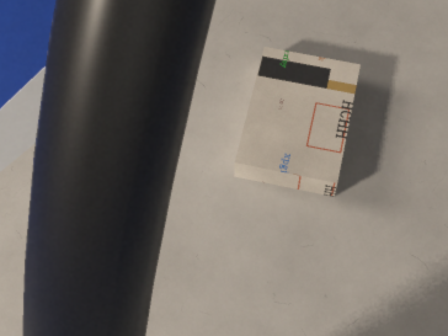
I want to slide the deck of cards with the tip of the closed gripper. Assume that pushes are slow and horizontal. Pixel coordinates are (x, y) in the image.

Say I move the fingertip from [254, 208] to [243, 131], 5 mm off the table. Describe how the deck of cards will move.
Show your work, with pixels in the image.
In the image, it goes mostly up.
The center of mass is at [298, 119]. Projected to the push's height, it's at [297, 123].
The push's line passes left of the center of mass.
Pushing up, left of the center of mass, turns it clockwise.
Answer: It slides, and turns clockwise by about 30° (seen from above).
